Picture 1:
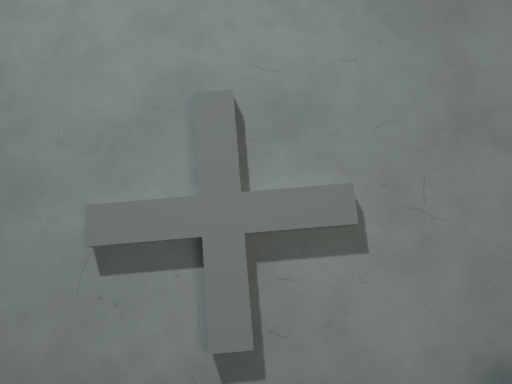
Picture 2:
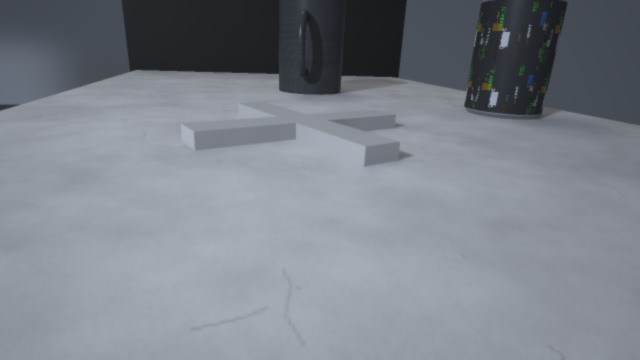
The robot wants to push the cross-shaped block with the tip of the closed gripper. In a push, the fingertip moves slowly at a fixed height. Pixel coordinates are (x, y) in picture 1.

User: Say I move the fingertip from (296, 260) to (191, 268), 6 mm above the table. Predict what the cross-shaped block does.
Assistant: It slides, and turns clockwise by about 30° (seen from above).
